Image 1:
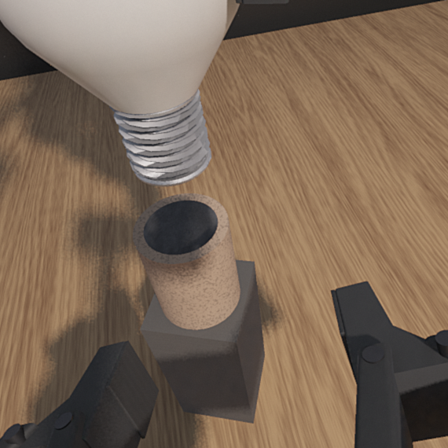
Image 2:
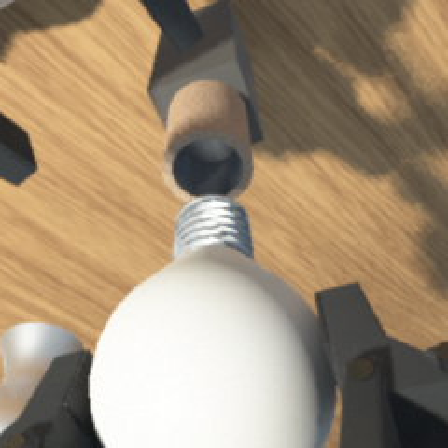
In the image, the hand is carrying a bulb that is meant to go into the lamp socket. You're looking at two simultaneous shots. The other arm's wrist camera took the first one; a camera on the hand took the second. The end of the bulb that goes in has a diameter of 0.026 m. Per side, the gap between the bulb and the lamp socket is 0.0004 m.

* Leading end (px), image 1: (172, 162)
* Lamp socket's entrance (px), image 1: (180, 225)
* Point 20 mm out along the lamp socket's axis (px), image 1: (168, 183)
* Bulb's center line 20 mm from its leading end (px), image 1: (158, 107)
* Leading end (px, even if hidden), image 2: (212, 222)
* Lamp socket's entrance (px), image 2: (207, 170)
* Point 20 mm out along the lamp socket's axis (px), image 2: (207, 202)
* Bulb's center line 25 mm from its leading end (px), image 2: (213, 275)
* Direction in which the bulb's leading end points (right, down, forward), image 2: [-0.03, -0.61, 0.79]
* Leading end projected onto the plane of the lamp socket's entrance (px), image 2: (212, 182)
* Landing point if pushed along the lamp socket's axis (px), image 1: (186, 214)
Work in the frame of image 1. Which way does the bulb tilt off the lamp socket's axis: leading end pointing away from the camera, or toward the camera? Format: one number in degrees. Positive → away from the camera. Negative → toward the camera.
0
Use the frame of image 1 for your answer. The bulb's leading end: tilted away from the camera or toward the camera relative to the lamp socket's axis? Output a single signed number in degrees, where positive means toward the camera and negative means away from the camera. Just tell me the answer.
0
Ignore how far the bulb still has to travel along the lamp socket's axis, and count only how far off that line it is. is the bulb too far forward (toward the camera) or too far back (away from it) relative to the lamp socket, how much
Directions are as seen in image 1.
too far back, 5.1 mm
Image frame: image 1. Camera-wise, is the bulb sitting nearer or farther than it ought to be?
farther
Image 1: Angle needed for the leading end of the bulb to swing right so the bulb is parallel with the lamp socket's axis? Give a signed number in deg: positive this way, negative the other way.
0
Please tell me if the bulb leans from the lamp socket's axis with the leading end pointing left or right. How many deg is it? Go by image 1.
0°
